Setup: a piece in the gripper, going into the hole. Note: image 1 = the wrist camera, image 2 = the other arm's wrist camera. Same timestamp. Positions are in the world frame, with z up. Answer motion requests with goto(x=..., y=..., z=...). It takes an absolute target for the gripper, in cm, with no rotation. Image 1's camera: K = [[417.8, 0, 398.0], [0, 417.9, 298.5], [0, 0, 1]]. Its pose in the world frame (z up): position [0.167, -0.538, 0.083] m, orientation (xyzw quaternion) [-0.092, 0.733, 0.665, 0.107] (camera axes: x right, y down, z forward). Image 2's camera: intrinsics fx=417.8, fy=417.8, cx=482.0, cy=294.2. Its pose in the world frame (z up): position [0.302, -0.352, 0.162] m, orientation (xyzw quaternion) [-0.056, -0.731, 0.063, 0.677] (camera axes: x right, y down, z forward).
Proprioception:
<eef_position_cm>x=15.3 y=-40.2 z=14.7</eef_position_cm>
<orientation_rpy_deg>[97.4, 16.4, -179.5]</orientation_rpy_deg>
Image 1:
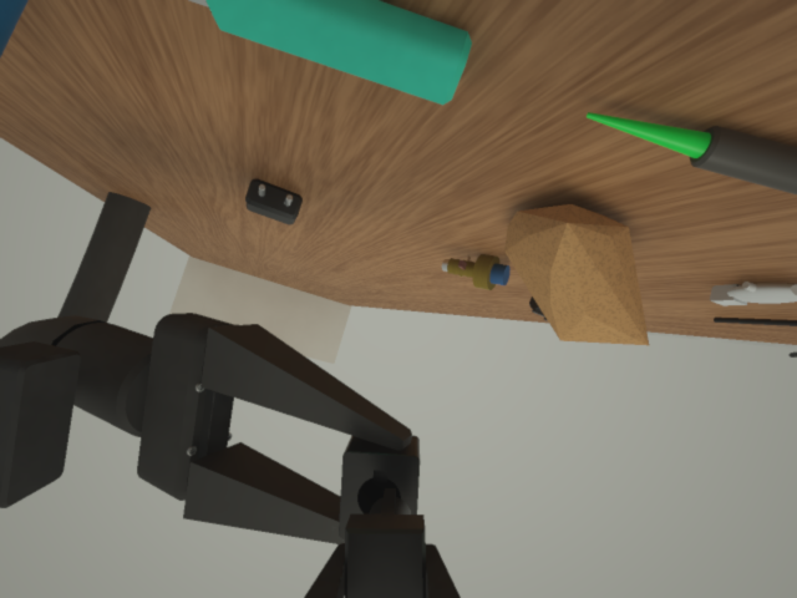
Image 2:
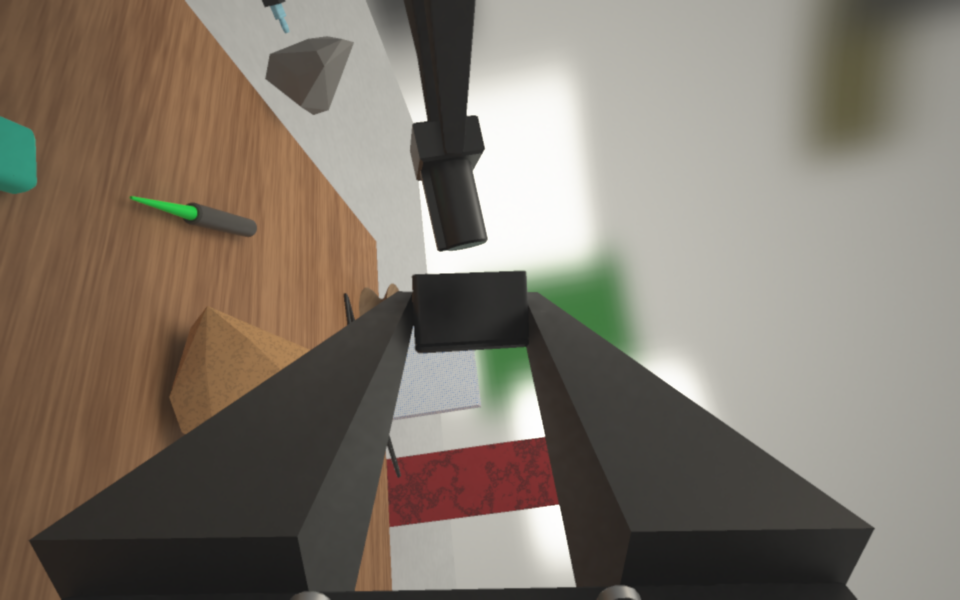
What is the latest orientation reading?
[97.4, 16.4, -179.5]

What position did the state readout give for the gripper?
x=15.3 y=-40.2 z=14.7
